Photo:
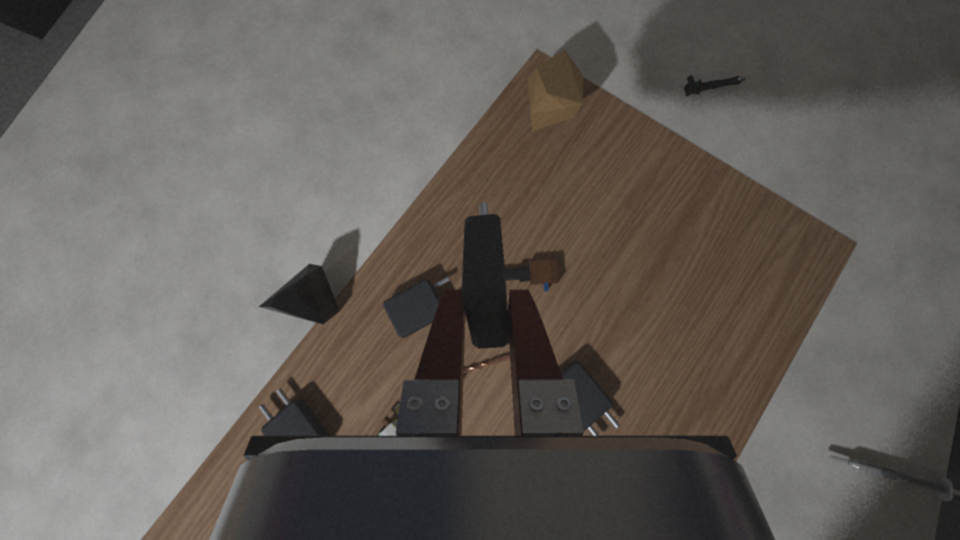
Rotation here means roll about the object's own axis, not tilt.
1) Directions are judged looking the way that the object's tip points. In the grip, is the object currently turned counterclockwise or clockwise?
counterclockwise

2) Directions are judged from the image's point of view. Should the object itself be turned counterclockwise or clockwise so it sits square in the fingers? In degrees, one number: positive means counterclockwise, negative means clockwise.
-6
